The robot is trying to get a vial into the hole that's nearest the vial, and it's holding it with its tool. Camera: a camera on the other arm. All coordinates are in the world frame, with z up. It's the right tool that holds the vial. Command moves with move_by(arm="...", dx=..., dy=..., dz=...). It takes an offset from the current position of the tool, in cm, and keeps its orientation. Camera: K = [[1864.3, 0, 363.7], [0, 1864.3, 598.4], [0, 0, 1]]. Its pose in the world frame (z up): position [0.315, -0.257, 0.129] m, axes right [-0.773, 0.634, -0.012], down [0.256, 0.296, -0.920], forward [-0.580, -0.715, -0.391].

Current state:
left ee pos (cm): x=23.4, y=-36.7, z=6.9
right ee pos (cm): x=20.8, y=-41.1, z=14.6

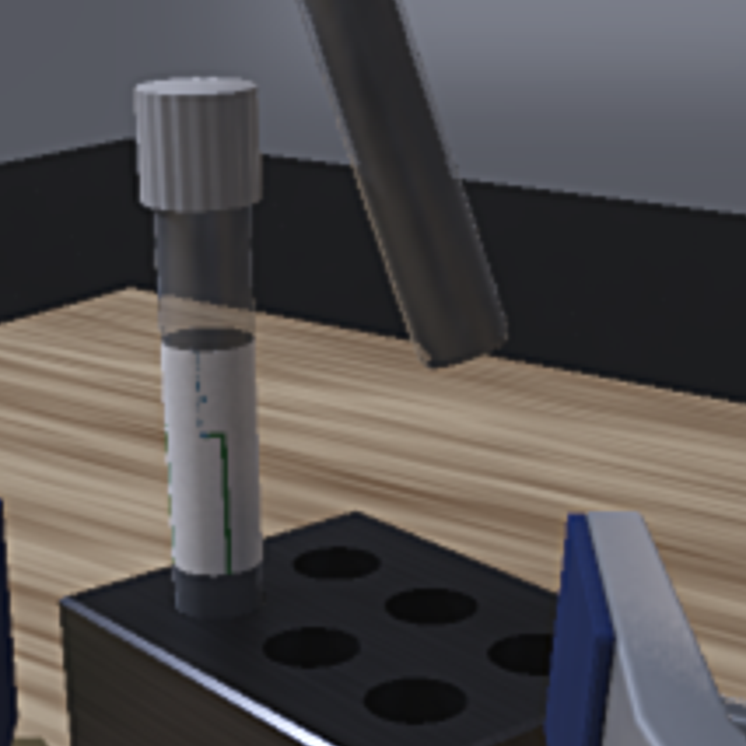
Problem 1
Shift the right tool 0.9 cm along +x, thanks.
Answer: move_by(arm="right", dx=0.9, dy=0.0, dz=0.0)

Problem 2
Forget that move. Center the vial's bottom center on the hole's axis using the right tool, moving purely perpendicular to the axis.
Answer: move_by(arm="right", dx=0.1, dy=-0.4, dz=0.0)
